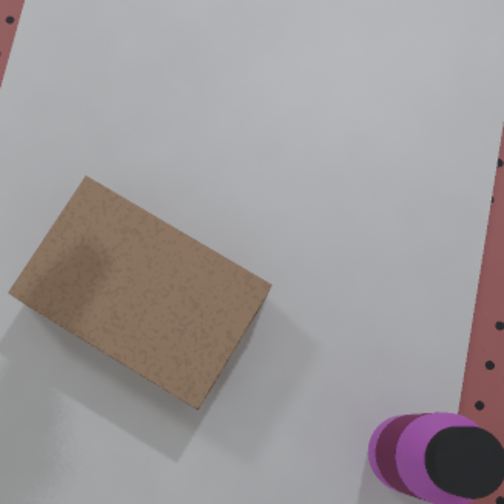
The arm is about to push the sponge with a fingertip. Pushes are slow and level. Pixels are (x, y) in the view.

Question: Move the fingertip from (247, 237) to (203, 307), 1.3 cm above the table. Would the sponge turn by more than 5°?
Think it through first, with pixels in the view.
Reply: In the view, it goes mostly down.
The center of mass is at (143, 295).
The push's line passes right of the center of mass.
Pushing down, right of the center of mass, turns it clockwise.
Answer: Yes
